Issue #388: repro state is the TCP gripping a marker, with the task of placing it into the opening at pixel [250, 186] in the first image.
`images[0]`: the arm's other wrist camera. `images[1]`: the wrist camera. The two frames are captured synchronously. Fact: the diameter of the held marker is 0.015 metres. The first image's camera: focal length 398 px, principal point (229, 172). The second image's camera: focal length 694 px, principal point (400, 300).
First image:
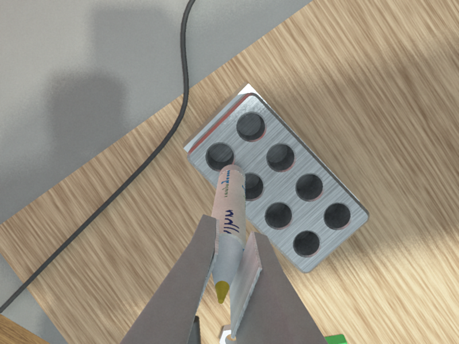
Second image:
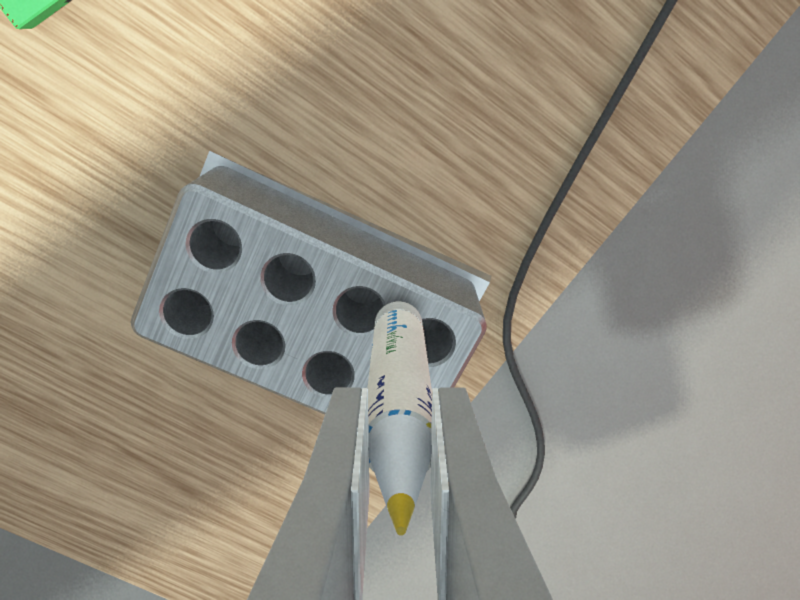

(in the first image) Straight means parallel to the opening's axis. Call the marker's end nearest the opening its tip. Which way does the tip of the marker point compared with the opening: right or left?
Right
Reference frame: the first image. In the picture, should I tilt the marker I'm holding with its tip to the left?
Yes
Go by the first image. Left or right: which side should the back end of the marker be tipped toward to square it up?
Right
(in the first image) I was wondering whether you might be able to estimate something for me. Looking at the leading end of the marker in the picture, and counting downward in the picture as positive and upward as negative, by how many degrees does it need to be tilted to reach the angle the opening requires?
+6°
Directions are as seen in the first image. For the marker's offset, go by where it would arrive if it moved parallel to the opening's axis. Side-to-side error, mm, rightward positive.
-11 mm
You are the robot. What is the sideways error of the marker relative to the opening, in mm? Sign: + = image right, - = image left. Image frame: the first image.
-11 mm
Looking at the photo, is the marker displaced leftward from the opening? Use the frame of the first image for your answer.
Yes
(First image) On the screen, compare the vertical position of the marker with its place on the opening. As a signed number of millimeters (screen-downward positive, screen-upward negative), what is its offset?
-7 mm
